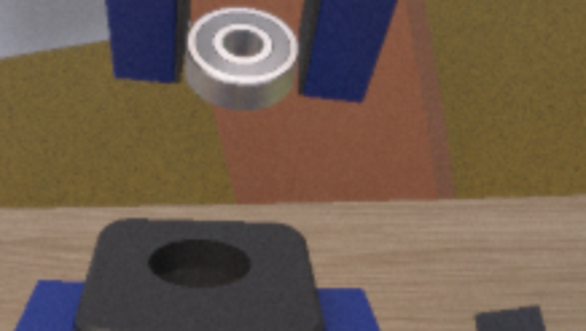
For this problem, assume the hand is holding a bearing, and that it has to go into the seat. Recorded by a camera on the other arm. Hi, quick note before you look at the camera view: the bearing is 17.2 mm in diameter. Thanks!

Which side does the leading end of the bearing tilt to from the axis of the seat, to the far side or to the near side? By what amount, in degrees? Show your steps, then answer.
If it were straight, the bearing would be seen about 76° from end-on
It's seen about 46° from end-on
Its back end leans 76 - 46 = 30° to the near side, so its leading end points to the far side
So: far side, 30°
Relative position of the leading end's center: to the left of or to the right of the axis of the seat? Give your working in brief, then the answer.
Leading end at [239, 70], seat at [199, 262]
Gap along the axis ≈ 34.1 mm
Pushed straight in, it lands at [231, 264]
Its miss has a component of 31.9 px right
Scale that way ≈ 5.81 px/mm
Offset = 31.9 / 5.81 = 5.5 mm
So: right
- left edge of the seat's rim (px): [148, 260]
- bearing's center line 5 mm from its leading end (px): [242, 47]
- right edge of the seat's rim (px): [251, 264]
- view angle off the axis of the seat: 62°
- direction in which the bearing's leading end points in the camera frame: [-0.04, 0.62, 0.78]
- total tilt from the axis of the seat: 30°
